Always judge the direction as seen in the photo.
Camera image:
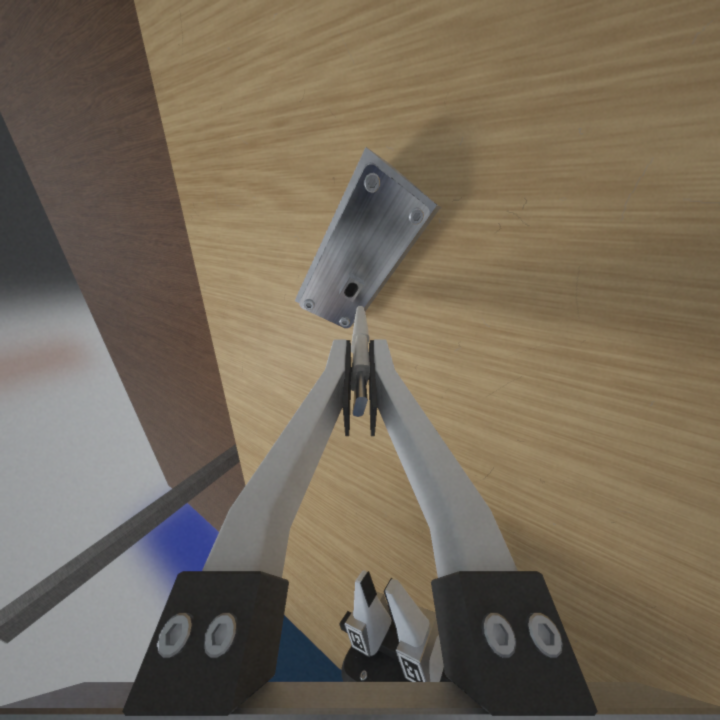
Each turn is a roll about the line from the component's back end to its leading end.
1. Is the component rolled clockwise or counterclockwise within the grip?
Clockwise
